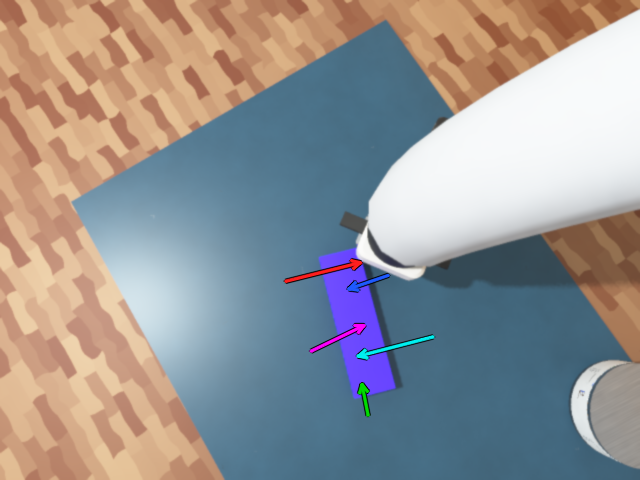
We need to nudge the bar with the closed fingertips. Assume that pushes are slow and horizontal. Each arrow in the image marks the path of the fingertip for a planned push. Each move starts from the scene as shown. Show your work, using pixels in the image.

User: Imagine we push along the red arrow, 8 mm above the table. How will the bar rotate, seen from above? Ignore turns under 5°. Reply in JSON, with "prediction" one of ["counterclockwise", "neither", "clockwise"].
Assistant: Center of mass: [355, 321]
Path: [286, 281] to [360, 262]
Looking along the push, its line passes 52 mm left of the center of mass.
Pushing on the left turns it clockwise.
Answer: {"prediction": "clockwise"}

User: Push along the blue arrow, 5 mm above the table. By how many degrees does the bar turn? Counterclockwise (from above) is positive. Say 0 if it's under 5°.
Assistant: Center of mass: [355, 321]
Path: [388, 275] to [349, 288]
Looking along the push, its line passes 30 mm right of the center of mass.
Pushing on the right turns it counterclockwise.
Answer: 26

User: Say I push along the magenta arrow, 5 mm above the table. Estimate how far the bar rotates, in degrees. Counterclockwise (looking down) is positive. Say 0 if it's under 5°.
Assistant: Center of mass: [355, 321]
Path: [311, 350] to [363, 325]
Looking along the push, its line passes 7 mm right of the center of mass.
Pushing on the right turns it counterclockwise.
Answer: 32
